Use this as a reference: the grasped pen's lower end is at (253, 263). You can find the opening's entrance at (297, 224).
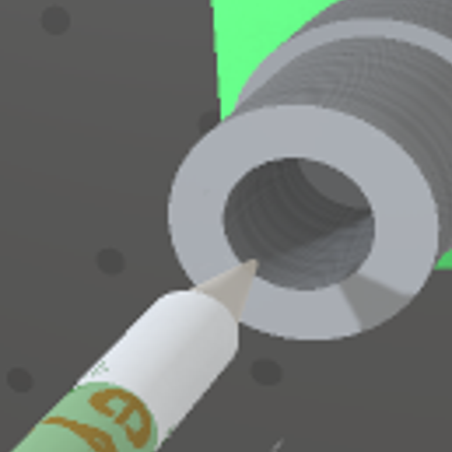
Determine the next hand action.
It's lined up and straight, so guide it straight in.
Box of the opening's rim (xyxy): [223, 158, 374, 290]
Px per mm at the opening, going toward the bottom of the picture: 9.3
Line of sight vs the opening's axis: 24°

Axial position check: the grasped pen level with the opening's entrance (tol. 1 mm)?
No
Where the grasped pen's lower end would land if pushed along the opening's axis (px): (287, 224)
